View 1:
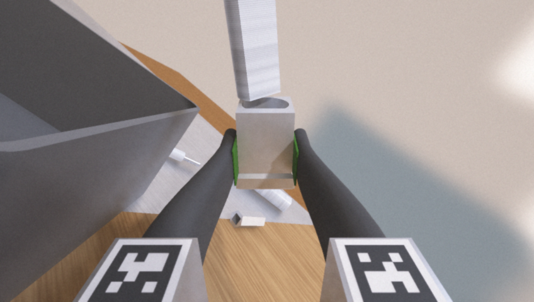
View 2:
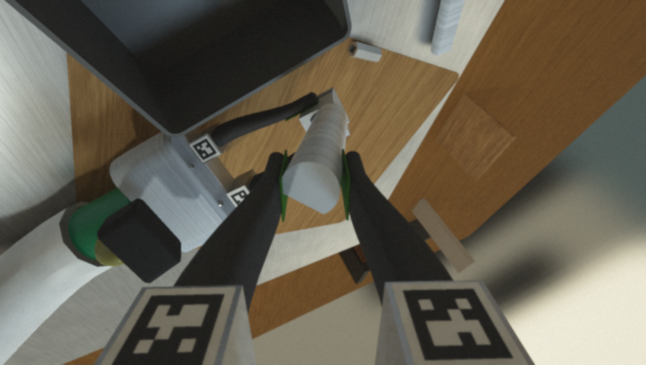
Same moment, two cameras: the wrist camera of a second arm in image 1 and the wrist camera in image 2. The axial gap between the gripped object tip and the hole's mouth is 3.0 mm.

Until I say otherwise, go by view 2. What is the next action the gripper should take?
Tilt the gripped object's back end 5° to the right and 3° further from the camera, pivoting on its tip. Turn it 34° clockwise, as seen from its back end. Shift the gripped object 4.5 mm to the left and 5.6 mm further from the camera. Then push it straight in.
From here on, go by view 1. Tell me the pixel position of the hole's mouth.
(265, 104)
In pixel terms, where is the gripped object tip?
(258, 93)
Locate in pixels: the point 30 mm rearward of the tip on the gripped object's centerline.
(251, 22)
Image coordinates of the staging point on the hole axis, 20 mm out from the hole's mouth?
(265, 57)
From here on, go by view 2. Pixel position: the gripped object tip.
(331, 119)
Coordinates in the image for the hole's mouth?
(324, 126)
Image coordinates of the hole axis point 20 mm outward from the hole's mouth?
(324, 137)
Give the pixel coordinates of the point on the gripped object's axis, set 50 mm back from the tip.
(324, 144)
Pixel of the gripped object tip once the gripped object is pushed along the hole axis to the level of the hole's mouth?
(331, 118)
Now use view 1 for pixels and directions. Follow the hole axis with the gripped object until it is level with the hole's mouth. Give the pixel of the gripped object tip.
(258, 99)
